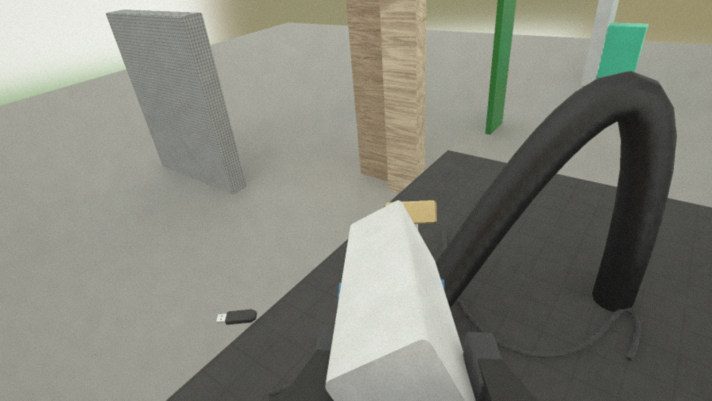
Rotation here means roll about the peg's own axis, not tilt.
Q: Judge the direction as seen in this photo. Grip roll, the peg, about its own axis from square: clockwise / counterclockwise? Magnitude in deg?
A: 30.5° counterclockwise
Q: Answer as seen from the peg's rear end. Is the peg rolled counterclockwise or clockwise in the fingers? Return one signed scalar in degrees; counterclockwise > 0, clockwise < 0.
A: +30.5
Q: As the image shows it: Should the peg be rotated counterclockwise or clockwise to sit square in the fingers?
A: clockwise
